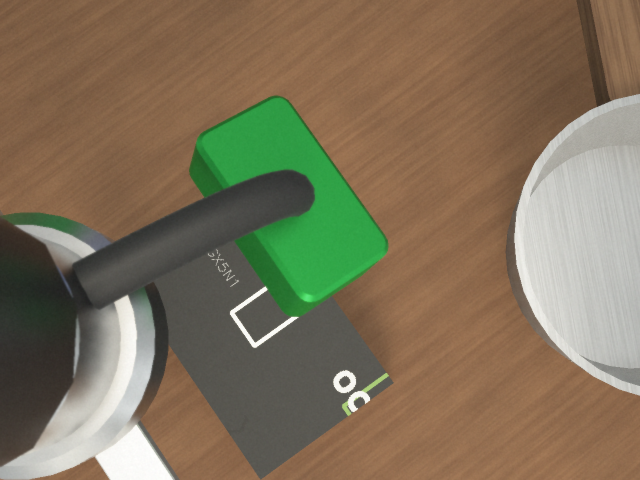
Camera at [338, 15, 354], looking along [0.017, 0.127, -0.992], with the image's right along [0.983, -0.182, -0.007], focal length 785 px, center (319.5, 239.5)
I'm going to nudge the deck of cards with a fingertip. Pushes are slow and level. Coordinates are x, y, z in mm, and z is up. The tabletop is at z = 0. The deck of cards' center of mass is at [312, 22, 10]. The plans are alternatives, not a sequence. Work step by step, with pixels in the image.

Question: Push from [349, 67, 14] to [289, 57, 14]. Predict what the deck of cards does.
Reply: Center of mass: [263, 336]
Path: [327, 220] to [198, 266]
Looking along the push, its line passes 38 mm right of the center of mass.
Pushing on the right turns it counterclockwise.
Answer: It slides, and turns counterclockwise by about 35° (seen from above).

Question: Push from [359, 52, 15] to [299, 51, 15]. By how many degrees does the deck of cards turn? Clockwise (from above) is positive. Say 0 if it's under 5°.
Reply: Center of mass: [263, 336]
Path: [356, 250] to [223, 276]
Looking along the push, its line passes 29 mm right of the center of mass.
Pushing on the right turns it counterclockwise.
Answer: -33

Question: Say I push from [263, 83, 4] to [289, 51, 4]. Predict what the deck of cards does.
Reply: Center of mass: [263, 336]
Path: [135, 223] to [202, 282]
The line of the push goes through the center of mass.
That leaves almost no lever to turn it.
Answer: It slides along with almost no turn.

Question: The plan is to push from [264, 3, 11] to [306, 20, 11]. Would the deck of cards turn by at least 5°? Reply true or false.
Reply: Center of mass: [263, 336]
Path: [160, 402] to [251, 345]
The line of the push goes through the center of mass.
That leaves almost no lever to turn it.
Answer: false

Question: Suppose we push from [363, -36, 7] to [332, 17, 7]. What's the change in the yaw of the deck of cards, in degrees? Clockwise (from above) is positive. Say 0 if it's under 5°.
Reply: Center of mass: [263, 336]
Path: [405, 450] to [310, 340]
Looking along the push, its line passes 14 mm right of the center of mass.
Pushing on the right turns it counterclockwise.
Answer: -12
